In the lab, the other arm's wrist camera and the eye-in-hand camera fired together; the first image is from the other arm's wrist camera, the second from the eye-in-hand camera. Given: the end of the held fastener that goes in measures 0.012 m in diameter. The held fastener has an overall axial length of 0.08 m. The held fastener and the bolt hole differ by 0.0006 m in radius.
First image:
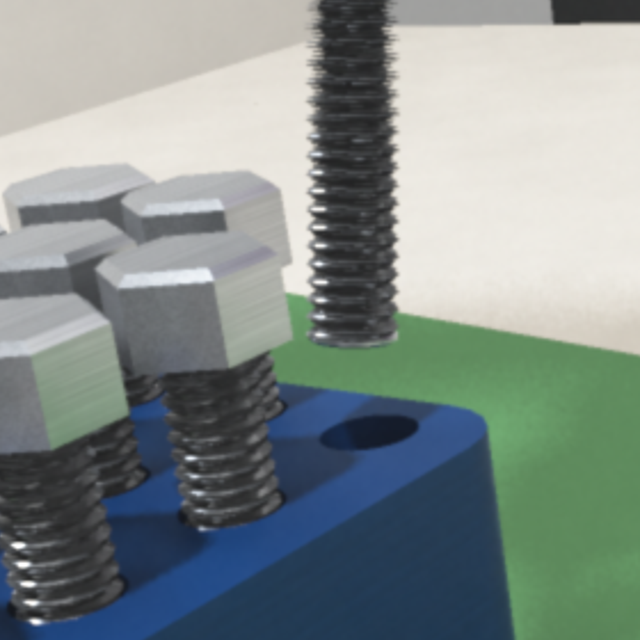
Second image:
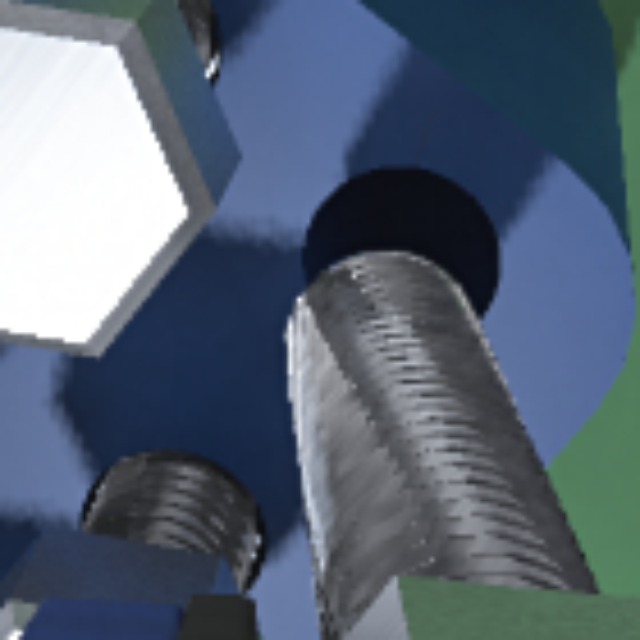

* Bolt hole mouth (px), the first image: [369, 432]
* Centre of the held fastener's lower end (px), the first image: [353, 340]
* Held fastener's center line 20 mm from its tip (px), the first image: [352, 185]
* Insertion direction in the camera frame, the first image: [0.08, 0.93, 0.36]
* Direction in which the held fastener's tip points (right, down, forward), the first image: [-0.04, 0.97, 0.25]
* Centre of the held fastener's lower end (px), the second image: [383, 341]
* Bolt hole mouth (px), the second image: [401, 261]
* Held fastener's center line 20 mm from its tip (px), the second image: [408, 435]
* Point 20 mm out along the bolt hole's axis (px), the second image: [378, 369]
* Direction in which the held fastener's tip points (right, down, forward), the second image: [-0.16, -0.10, 0.98]
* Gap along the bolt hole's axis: 13.1 mm
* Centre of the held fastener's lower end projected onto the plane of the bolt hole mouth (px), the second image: [398, 273]
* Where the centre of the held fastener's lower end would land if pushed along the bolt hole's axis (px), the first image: [367, 434]

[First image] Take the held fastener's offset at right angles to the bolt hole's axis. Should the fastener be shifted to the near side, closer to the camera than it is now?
No

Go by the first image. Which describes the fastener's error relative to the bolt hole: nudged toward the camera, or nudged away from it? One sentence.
It's nudged toward the camera.

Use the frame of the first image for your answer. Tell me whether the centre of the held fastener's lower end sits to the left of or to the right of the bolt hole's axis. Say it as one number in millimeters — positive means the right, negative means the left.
-0.3

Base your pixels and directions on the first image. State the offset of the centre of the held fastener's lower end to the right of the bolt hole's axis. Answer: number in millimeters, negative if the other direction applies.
-0.3

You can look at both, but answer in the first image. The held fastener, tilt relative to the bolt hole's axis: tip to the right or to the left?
Left

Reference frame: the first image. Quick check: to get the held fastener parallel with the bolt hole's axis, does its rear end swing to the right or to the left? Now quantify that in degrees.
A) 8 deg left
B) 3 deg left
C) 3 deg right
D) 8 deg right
A

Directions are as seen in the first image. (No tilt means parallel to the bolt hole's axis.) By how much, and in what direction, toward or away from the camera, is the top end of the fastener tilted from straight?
5° away from the camera

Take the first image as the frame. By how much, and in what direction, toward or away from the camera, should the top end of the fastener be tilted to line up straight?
5° toward the camera

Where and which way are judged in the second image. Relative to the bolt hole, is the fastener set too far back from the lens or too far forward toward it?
Too far back from the lens, 0.8 mm.

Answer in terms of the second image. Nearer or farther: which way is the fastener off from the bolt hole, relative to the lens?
Farther
